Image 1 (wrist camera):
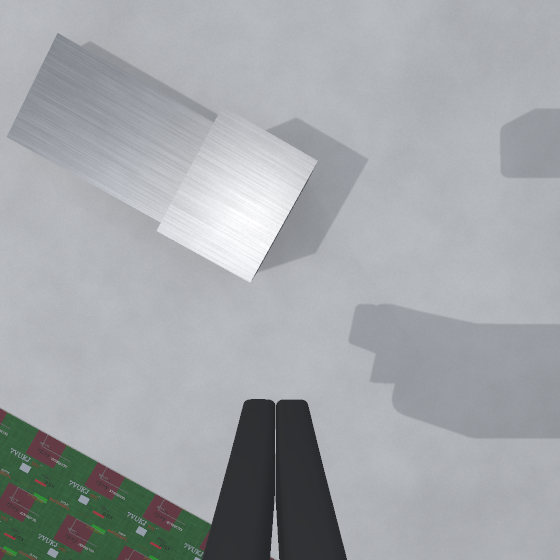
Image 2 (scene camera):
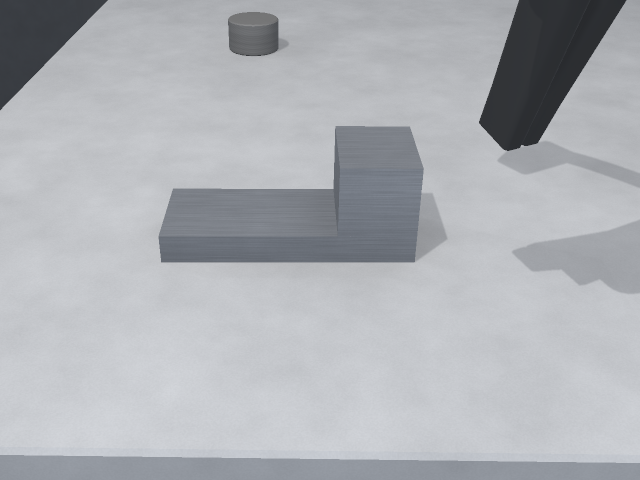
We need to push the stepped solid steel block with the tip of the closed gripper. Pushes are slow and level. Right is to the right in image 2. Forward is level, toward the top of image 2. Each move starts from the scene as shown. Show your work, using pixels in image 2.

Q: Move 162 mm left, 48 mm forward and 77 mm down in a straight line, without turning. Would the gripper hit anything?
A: Path of the gripper's tip: [508, 131] to [152, 228]
Height above the table: 83 mm to 6 mm
After 81 mm, a finger hits the stepped solid steel block at [347, 169].
Answer: Yes

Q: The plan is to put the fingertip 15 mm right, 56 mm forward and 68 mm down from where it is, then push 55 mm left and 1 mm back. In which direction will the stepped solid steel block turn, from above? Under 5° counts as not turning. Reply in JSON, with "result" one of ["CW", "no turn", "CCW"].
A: Center of mass: [325, 205]
Path: [496, 210] to [391, 210]
Looking along the push, its line passes 1 mm right of the center of mass.
That leaves almost no lever to turn it.
Answer: {"result": "no turn"}

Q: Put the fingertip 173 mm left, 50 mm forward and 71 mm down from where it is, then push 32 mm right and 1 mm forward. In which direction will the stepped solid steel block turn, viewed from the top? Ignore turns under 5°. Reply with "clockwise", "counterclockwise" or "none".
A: Center of mass: [325, 205]
Path: [130, 216] to [192, 216]
Looking along the push, its line passes 1 mm right of the center of mass.
That leaves almost no lever to turn it.
Answer: none

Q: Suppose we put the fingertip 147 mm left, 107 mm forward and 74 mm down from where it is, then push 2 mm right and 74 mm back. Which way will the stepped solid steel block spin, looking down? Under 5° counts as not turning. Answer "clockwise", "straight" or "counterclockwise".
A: Center of mass: [325, 205]
Path: [196, 173] to [179, 239]
Looking along the push, its line passes 73 mm right of the center of mass.
Pushing on the right turns it counterclockwise.
Answer: counterclockwise

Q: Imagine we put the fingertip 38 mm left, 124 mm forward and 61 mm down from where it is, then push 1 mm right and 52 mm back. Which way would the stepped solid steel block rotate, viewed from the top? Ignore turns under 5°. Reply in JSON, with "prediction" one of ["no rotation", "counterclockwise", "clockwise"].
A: Center of mass: [325, 205]
Path: [384, 143] to [394, 183]
Looking along the push, its line passes 37 mm left of the center of mass.
Pushing on the left turns it clockwise.
Answer: {"prediction": "clockwise"}

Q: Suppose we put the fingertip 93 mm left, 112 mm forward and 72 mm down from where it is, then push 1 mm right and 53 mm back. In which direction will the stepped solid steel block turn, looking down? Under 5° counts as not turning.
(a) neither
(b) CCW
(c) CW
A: Center of mass: [325, 205]
Path: [289, 167] to [289, 211]
Looking along the push, its line passes 19 mm right of the center of mass.
Pushing on the right turns it counterclockwise.
Answer: b
